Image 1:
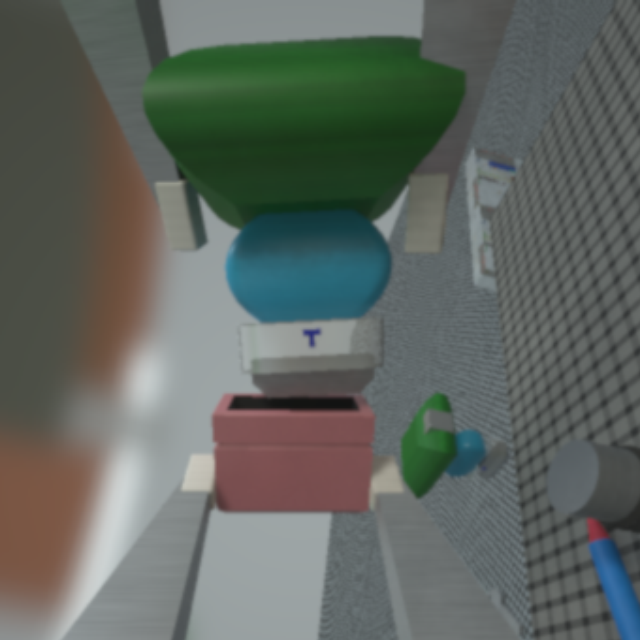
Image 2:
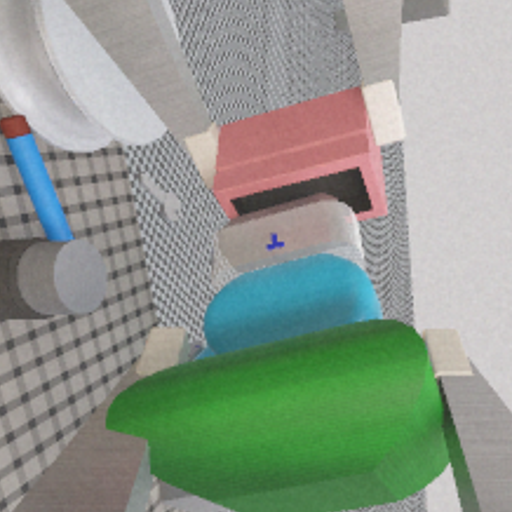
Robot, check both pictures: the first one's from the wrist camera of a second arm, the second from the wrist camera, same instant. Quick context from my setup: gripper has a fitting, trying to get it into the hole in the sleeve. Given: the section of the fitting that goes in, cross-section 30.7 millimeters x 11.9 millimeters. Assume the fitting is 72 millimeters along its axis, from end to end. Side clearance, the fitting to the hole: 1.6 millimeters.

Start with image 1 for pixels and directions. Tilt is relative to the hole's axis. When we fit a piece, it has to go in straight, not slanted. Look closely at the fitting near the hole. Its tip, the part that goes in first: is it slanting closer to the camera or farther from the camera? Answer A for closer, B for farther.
A
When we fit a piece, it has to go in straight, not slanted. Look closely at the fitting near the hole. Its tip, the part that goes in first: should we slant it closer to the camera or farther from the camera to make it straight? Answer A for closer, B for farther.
B
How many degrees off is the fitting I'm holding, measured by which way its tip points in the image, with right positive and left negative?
3°
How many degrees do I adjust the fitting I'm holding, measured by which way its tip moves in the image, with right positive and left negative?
-3°
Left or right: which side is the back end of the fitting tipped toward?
Left
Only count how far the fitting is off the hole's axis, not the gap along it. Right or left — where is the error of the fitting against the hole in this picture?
Right
